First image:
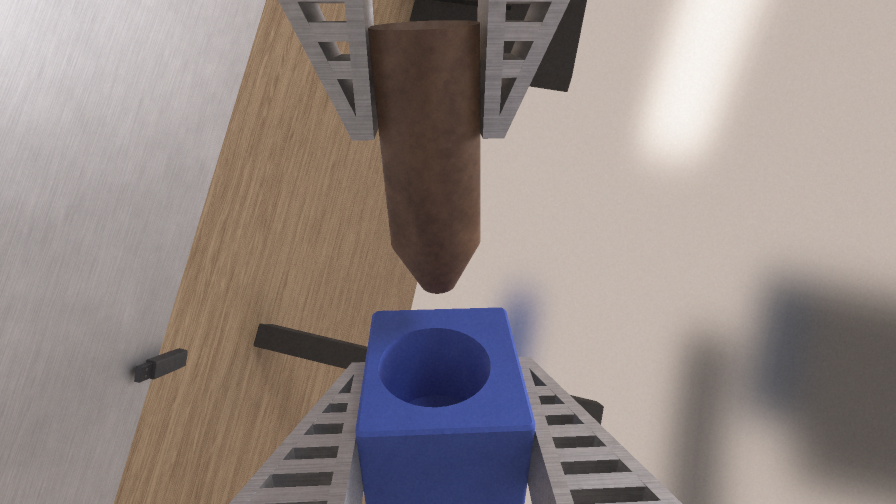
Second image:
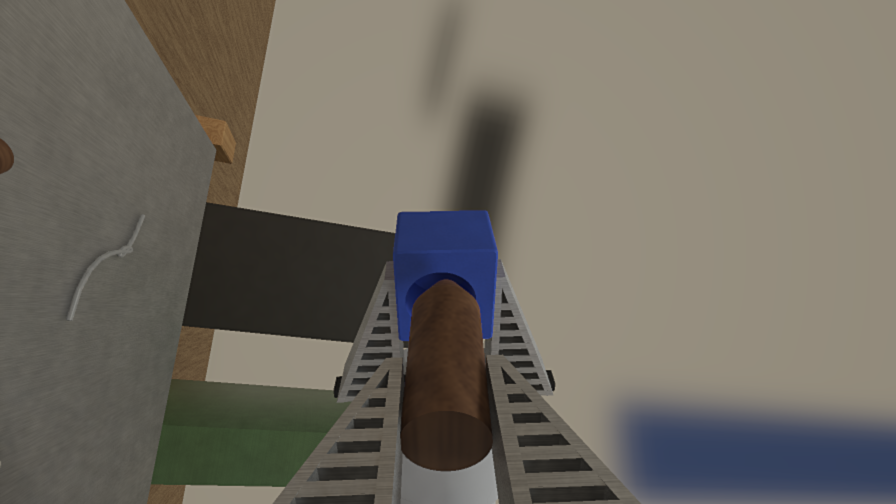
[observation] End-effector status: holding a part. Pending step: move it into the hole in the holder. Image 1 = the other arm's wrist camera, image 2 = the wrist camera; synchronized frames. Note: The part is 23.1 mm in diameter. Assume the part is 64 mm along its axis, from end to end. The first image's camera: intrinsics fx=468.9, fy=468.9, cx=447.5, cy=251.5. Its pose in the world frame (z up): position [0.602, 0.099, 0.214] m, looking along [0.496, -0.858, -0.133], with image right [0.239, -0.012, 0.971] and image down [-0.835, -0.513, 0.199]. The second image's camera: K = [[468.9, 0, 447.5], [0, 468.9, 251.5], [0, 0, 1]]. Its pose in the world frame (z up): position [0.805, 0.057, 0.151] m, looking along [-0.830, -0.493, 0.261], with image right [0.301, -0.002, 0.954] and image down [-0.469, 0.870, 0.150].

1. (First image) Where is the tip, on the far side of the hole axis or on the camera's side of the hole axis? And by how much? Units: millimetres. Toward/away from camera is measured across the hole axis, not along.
Far side, 15.9 mm
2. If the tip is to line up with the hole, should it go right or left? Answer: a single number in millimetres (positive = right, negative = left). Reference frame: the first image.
-1.2
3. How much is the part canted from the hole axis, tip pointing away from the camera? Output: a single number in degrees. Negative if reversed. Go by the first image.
0
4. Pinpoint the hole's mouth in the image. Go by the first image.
(434, 363)
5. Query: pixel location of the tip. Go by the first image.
(438, 284)
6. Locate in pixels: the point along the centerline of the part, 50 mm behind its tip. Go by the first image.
(427, 94)
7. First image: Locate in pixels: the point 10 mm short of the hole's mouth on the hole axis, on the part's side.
(434, 333)
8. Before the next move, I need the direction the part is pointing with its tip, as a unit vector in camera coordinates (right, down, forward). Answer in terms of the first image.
[0.04, 0.87, 0.50]
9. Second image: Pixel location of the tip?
(445, 290)
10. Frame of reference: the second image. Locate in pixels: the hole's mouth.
(440, 301)
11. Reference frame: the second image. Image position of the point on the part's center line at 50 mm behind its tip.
(445, 398)
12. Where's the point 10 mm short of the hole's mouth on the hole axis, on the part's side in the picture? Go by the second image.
(441, 317)
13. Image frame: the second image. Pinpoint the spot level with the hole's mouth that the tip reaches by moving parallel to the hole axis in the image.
(444, 268)
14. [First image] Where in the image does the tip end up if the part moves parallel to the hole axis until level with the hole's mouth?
(438, 324)
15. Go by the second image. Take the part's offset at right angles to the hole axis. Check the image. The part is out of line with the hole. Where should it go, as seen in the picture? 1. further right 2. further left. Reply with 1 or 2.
2
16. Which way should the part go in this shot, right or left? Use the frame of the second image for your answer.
It should go left.
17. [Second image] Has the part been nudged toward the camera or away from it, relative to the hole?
Toward it
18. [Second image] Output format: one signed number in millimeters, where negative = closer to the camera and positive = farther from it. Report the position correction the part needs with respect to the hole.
15.8
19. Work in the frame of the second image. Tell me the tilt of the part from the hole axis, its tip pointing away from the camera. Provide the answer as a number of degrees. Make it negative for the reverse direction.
0
